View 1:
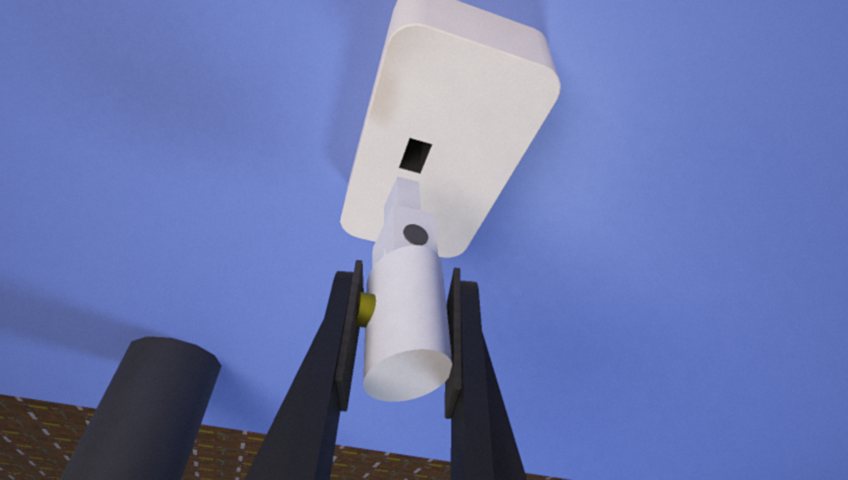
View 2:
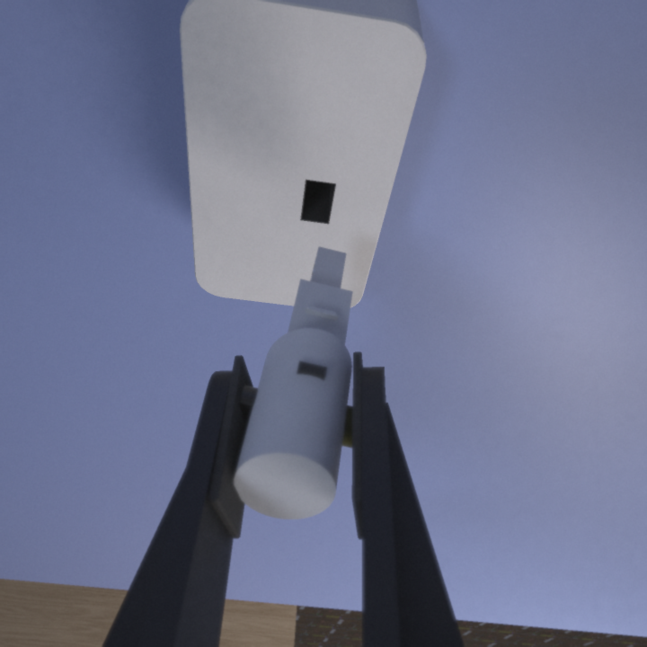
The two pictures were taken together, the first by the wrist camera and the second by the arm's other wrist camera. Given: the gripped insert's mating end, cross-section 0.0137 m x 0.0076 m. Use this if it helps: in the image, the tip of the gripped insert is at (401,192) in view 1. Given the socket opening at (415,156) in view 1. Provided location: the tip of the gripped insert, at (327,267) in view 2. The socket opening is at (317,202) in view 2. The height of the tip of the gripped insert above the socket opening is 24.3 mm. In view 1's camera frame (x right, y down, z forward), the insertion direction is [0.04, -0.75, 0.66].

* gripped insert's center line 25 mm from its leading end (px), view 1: (403,251)
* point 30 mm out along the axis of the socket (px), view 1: (410,212)
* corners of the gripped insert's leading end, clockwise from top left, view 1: (397,176), (418,181), (404,208), (385,203)
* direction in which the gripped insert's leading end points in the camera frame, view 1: [-0.05, -0.76, 0.64]
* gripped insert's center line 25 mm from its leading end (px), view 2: (314,336)
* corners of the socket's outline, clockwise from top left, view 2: (306,180), (335,184), (328,223), (301,219)
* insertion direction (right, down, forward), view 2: [0.04, -0.76, 0.65]
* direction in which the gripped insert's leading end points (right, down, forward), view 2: [0.14, -0.75, 0.65]
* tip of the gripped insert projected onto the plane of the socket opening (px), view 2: (330,211)
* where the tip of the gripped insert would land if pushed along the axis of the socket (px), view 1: (405,148)
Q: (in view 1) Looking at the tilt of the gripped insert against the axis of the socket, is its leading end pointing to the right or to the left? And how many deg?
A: 5° left
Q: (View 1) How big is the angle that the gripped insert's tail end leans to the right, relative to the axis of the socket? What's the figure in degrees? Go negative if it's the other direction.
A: +5
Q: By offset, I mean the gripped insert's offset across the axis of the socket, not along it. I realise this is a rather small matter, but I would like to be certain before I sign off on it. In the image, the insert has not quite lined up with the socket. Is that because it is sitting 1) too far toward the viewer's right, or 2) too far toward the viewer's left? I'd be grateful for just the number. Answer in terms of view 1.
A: 2
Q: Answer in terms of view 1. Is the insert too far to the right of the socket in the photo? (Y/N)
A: N
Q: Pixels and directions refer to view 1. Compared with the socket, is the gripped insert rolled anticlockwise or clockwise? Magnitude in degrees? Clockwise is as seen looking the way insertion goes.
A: 3° clockwise
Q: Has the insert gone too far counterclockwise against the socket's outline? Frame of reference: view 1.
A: No
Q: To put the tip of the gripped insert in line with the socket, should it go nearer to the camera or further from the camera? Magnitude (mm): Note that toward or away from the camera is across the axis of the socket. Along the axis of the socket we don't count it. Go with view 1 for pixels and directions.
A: 3.3 mm further
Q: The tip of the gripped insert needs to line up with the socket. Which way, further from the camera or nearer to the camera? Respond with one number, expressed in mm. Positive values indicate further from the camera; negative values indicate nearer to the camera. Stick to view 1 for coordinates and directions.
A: +3.3
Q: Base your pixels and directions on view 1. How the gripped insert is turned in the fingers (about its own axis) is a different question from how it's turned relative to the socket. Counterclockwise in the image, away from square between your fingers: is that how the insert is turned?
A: No
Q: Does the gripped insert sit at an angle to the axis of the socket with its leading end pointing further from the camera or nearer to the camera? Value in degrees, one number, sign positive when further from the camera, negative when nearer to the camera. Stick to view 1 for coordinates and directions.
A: -1
